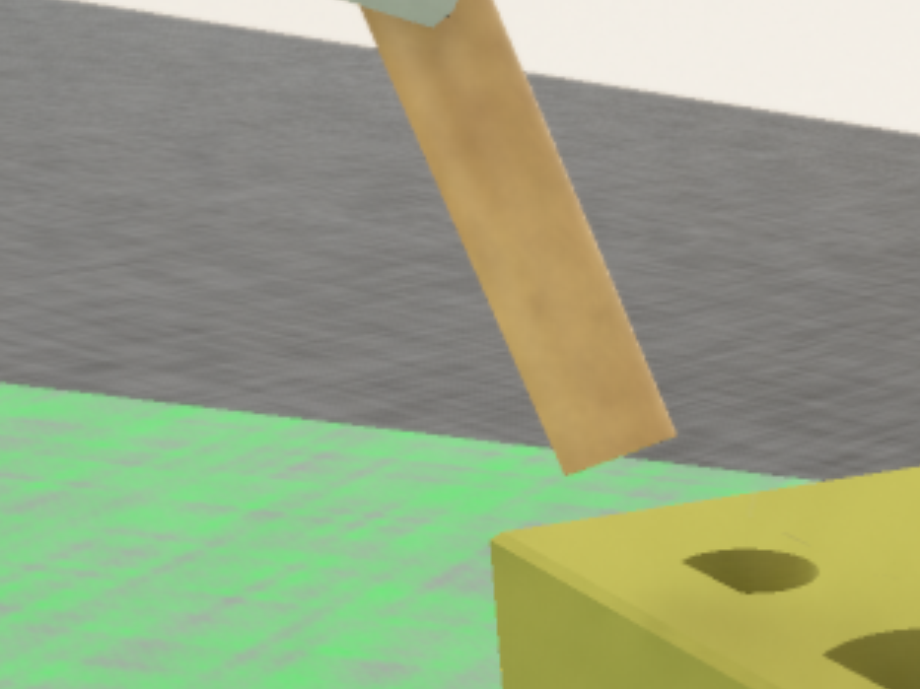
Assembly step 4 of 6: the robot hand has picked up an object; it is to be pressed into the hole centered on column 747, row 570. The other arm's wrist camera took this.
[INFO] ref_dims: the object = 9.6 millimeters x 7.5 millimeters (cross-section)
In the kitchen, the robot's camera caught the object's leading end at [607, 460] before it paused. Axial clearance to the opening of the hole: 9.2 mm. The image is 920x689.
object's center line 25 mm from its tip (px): [442, 77]
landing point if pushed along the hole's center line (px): [615, 594]
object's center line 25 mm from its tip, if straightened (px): [584, 54]

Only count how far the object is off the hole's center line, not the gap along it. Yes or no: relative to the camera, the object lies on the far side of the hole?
No

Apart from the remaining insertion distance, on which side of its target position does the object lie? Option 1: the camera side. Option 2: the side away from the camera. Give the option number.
1

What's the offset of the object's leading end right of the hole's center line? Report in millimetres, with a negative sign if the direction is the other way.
-9

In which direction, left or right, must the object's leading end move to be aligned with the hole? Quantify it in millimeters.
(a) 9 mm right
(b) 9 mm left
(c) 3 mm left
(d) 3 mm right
a

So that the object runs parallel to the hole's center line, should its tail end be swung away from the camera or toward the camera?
toward

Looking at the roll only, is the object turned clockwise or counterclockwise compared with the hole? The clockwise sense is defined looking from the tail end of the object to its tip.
clockwise

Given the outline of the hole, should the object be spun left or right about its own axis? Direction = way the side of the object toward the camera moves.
right
